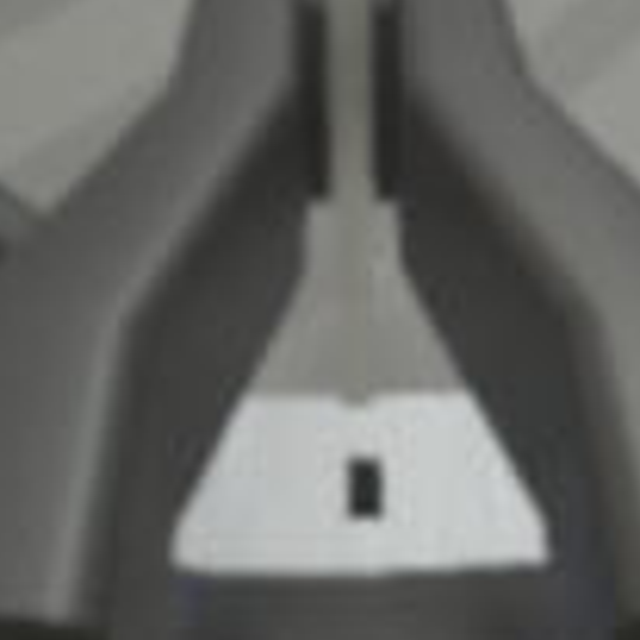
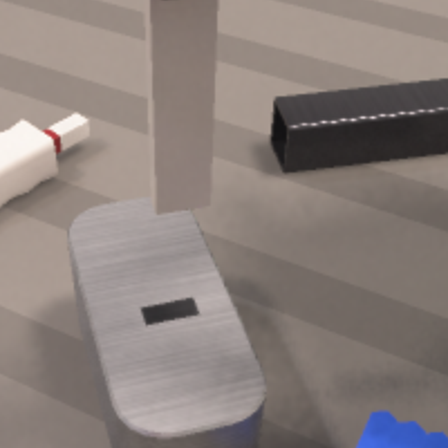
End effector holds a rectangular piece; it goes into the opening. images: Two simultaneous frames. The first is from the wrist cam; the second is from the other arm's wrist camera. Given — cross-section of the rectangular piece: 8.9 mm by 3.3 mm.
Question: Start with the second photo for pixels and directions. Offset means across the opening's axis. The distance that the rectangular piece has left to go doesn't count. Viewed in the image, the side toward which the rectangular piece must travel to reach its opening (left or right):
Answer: Left

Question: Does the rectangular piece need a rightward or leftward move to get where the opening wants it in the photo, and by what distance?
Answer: Leftward, 2.0 mm

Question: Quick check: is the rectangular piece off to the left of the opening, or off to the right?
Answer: It's off to the right.
